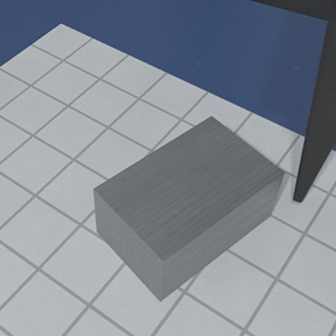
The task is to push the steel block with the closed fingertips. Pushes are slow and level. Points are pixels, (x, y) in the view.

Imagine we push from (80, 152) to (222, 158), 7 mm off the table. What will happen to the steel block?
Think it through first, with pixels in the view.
In the view, it goes mostly right.
The center of mass is at (187, 203). Projected to the push's height, it's at (186, 213).
The push's line passes above the center of mass.
Pushing right, above the center of mass, turns it clockwise.
Answer: It slides, and turns clockwise by about 20° (seen from above).
